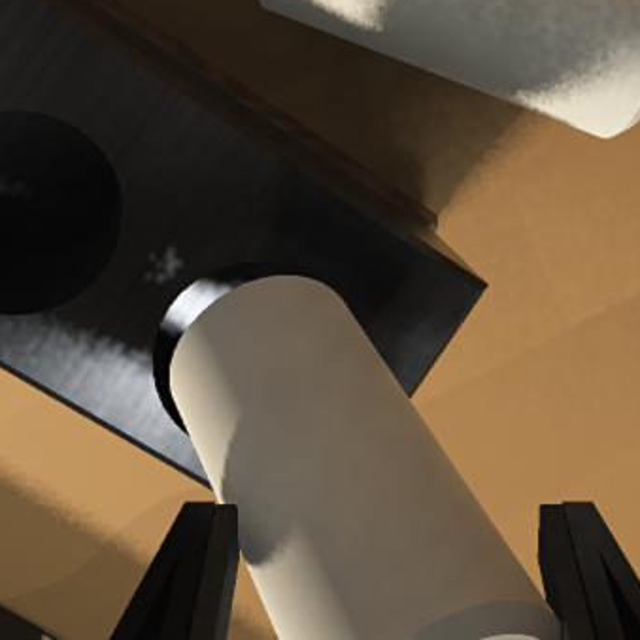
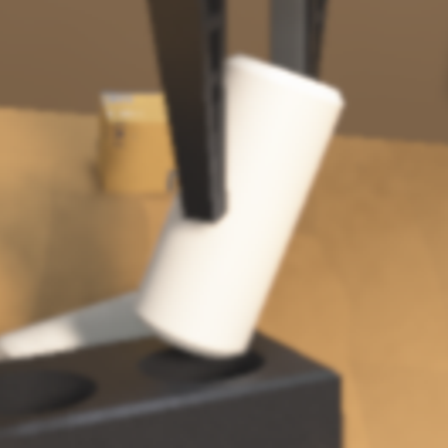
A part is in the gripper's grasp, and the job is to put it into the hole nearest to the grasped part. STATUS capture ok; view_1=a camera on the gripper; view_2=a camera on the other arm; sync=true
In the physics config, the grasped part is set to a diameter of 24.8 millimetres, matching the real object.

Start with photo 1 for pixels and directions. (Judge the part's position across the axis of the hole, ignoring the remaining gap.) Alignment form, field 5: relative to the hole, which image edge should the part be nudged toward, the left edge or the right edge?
Left edge

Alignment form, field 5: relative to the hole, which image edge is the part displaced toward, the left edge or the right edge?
Right edge

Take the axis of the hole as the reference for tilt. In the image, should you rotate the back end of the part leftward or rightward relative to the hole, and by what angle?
Leftward, 7°

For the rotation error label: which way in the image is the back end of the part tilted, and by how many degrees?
Right, 7°

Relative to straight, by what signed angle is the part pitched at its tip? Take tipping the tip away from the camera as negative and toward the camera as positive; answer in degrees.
+22°

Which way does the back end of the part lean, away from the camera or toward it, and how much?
Away from the camera, 22 degrees.

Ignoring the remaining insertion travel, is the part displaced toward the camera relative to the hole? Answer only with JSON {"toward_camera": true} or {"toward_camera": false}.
{"toward_camera": true}

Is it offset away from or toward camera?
Toward
